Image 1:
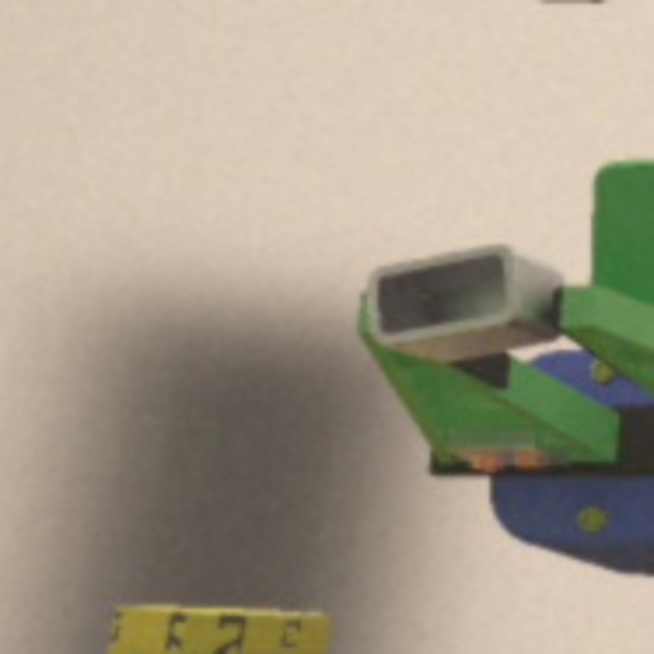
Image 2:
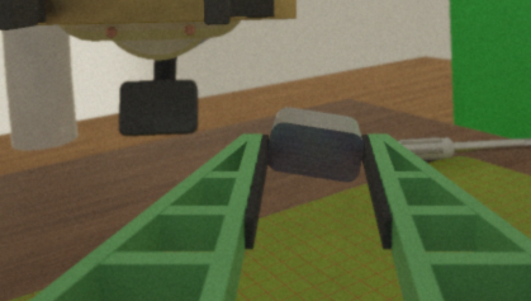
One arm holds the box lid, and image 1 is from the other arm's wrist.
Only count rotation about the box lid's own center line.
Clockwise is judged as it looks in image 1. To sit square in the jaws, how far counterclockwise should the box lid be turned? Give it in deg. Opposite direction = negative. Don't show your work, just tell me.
-9

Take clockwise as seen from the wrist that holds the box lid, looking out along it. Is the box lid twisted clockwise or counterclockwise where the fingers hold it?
clockwise

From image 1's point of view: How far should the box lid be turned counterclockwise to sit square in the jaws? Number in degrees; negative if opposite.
-9

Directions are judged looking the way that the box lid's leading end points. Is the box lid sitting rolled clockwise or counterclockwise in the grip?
clockwise
